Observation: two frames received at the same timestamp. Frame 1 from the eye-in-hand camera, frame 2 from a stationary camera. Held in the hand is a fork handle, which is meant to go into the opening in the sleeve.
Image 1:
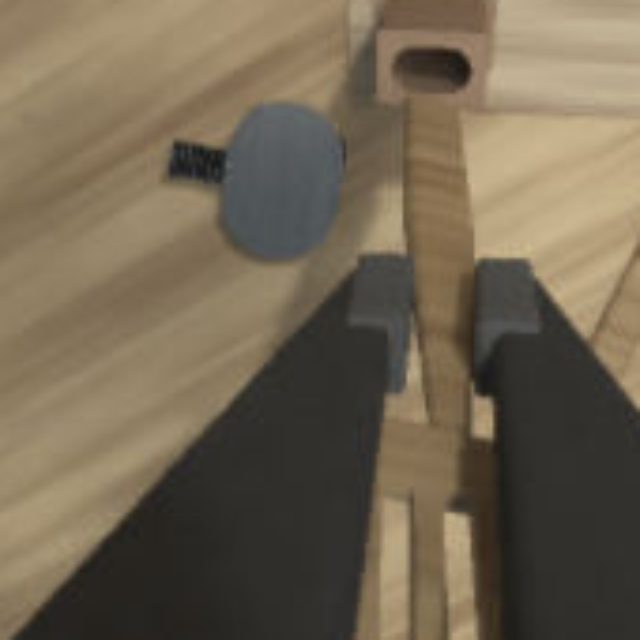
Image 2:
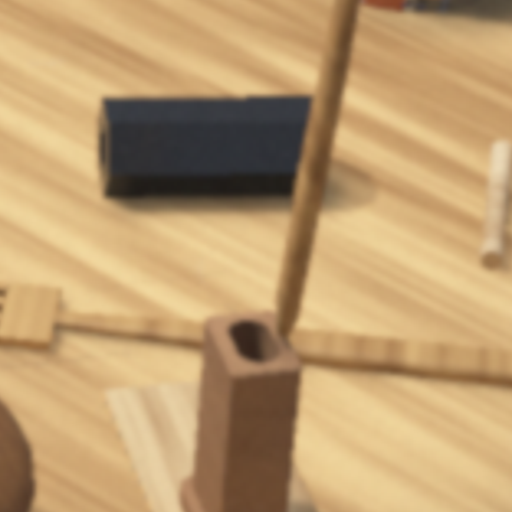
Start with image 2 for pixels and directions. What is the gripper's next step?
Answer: Tilt the fork handle's rear end 5° left and 5° toward the camera, pivoting on its leading end. Roll it 14° counterclockwise, as seen from its rear end. Shift the fork handle 4.6 mm left and 1.7 mm toward the camera. Then push it straight in.

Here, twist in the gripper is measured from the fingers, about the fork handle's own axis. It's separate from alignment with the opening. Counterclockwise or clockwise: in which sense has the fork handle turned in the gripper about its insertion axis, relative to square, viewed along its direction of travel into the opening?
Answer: Clockwise
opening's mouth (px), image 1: [431, 70]
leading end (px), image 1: [430, 102]
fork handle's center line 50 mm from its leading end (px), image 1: [438, 232]
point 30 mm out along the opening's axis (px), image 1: [426, 113]
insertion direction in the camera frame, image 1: [0.00, -0.31, 0.95]
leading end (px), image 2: [282, 329]
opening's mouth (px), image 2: [253, 341]
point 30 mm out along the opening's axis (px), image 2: [267, 189]
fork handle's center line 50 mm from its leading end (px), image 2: [335, 61]
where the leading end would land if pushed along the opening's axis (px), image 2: [282, 338]
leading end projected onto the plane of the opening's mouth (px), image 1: [430, 100]
